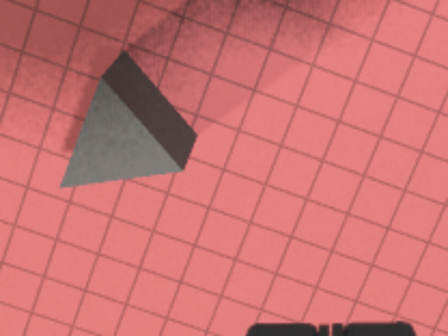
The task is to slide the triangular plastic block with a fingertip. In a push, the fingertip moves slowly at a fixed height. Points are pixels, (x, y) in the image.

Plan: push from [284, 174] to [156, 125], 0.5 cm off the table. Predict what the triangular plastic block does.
It slides along with almost no turn.
